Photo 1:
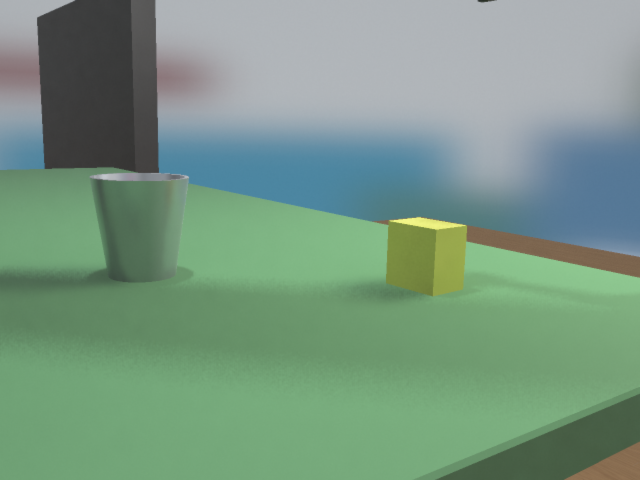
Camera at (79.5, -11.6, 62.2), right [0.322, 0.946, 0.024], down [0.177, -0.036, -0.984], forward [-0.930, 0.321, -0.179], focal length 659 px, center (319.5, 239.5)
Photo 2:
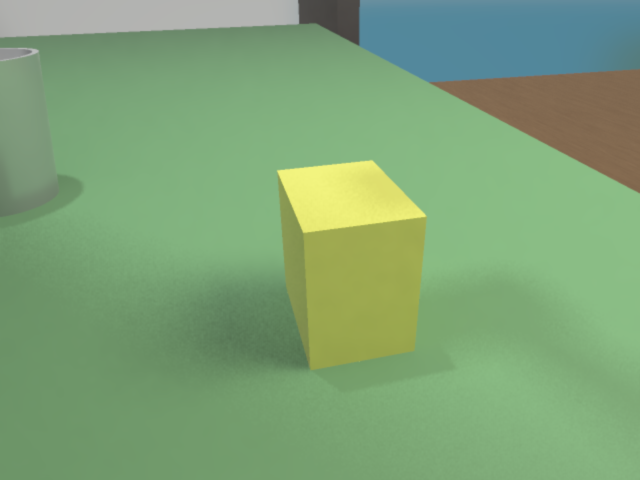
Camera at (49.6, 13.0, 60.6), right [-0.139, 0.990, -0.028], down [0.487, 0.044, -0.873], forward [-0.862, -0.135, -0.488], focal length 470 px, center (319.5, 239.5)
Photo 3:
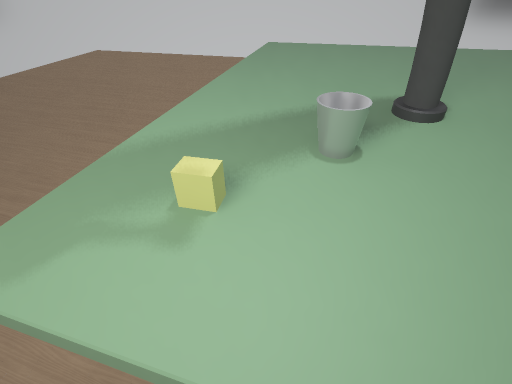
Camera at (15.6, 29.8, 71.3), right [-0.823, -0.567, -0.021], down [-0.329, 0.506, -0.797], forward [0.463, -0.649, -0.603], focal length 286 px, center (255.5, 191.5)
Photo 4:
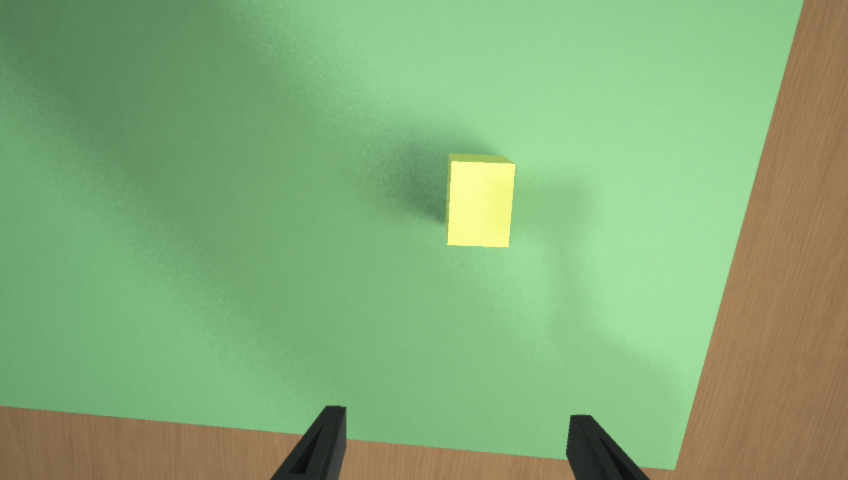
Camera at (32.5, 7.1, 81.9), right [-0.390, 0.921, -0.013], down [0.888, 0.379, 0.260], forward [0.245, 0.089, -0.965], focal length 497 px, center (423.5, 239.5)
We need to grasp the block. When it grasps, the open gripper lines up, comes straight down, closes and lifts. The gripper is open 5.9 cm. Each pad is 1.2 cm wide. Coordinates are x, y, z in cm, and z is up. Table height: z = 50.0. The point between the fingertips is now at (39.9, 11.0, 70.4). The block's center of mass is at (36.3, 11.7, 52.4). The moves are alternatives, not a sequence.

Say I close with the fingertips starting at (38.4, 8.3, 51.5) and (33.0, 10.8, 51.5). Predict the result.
It slips out as the fingers close.

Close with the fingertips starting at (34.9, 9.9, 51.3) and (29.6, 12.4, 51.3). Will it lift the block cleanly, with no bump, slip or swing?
No

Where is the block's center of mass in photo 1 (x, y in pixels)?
(425, 255)

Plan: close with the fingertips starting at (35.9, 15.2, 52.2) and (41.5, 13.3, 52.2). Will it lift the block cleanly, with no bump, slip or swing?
No.

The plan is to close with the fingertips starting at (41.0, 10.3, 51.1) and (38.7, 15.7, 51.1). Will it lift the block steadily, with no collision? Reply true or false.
false

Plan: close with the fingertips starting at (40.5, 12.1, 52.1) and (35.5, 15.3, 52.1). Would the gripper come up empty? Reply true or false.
true

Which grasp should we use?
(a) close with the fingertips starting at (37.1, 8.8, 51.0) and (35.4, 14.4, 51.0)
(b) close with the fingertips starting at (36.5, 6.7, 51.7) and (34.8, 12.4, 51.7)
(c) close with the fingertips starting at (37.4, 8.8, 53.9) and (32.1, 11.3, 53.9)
(a)

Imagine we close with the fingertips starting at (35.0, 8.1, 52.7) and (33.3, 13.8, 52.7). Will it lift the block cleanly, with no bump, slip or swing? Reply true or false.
true

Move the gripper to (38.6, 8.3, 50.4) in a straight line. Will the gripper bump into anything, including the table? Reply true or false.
true

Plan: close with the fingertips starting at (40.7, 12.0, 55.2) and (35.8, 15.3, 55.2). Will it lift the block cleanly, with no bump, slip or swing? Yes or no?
No
